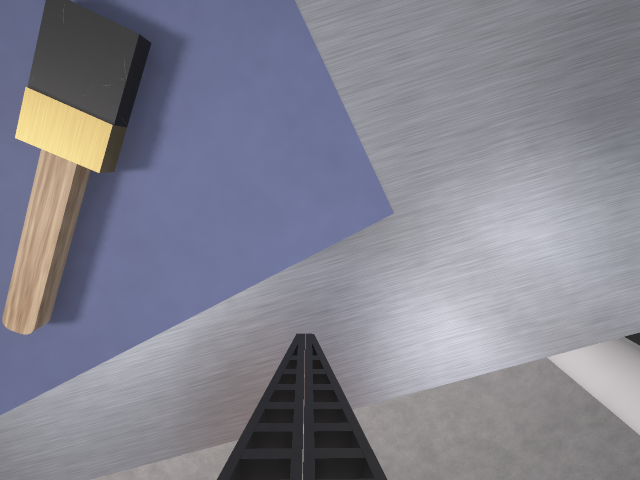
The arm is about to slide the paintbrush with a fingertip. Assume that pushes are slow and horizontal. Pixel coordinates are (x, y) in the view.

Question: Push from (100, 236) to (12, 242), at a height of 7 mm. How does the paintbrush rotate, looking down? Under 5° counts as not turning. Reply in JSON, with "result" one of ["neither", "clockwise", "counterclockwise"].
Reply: {"result": "clockwise"}

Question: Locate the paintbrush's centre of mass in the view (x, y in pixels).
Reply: (66, 160)
